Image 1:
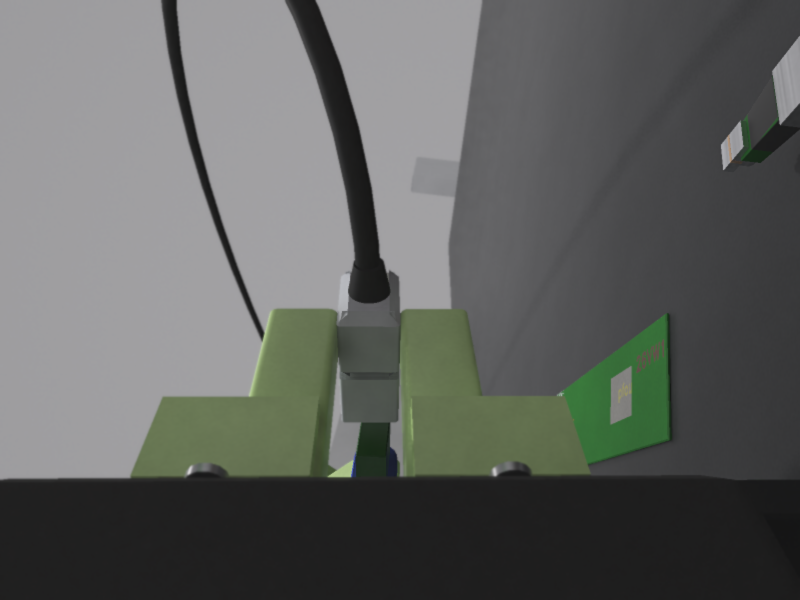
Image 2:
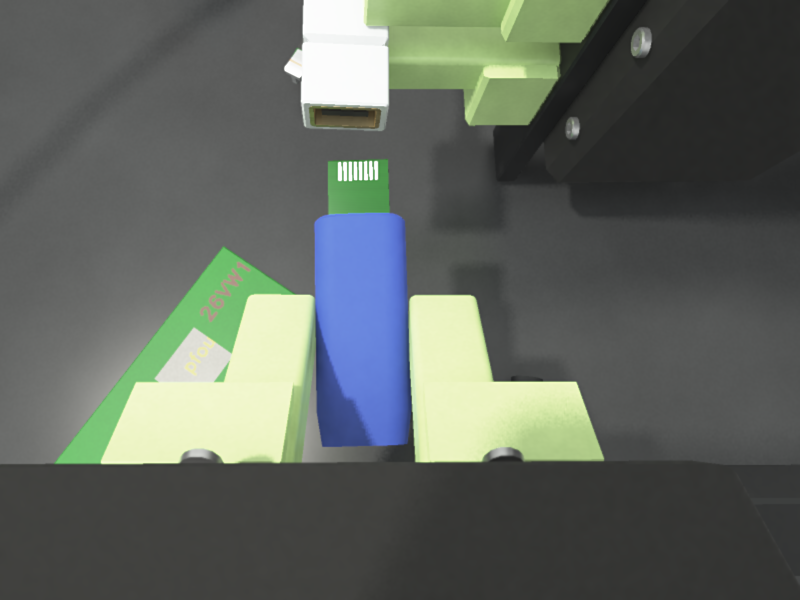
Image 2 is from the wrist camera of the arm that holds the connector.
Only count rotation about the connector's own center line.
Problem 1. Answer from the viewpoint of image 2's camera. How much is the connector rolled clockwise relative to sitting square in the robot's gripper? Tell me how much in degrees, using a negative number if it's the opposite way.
-2

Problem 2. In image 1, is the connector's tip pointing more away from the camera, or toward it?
Toward
